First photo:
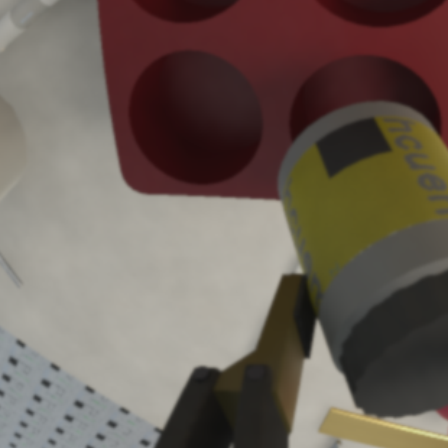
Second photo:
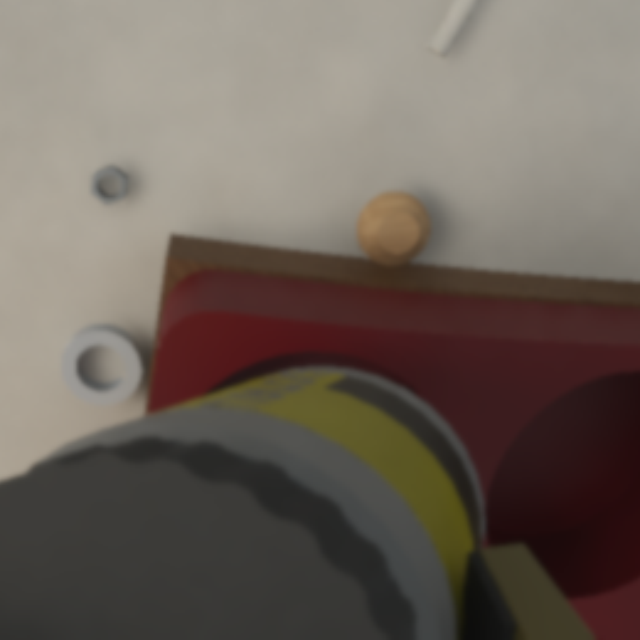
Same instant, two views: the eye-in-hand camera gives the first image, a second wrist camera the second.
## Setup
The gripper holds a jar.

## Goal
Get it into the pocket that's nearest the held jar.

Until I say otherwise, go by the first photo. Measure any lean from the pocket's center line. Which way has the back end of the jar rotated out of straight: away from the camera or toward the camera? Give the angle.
Away from the camera, 9°
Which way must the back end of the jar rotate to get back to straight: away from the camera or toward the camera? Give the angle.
Toward the camera, 9°
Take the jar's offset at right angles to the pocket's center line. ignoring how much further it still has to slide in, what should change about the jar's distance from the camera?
make it closer
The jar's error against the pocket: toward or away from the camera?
Away
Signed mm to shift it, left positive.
1.0 mm
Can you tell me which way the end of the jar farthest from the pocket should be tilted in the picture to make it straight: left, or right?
Left
